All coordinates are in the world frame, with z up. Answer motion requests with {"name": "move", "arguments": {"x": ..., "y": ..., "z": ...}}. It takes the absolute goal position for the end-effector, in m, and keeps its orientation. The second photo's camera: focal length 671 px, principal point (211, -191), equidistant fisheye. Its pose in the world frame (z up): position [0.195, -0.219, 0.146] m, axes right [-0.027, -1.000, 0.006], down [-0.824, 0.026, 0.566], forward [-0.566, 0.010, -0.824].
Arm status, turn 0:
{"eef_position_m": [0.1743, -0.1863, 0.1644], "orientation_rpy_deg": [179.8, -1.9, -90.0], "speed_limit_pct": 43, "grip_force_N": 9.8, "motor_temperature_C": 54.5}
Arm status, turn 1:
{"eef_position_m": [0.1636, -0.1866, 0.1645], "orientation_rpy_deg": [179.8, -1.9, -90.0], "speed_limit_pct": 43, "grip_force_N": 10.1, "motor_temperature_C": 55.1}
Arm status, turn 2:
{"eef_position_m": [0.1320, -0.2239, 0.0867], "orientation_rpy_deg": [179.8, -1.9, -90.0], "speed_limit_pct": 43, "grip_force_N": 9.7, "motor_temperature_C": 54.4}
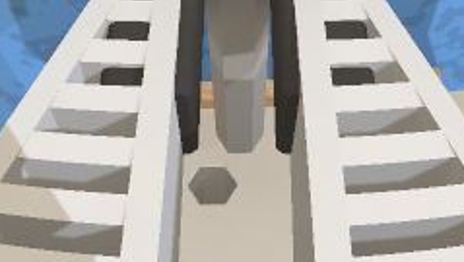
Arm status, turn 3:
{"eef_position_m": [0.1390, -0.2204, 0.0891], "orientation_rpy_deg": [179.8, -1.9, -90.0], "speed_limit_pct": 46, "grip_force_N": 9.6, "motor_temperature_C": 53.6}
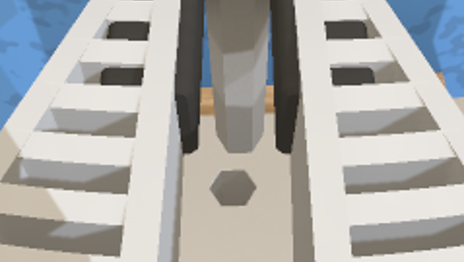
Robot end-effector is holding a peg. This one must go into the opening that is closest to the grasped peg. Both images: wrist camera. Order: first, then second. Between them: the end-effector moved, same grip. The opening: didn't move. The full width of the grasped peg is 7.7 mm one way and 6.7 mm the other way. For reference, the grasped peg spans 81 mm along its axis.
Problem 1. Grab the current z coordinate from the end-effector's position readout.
0.0891
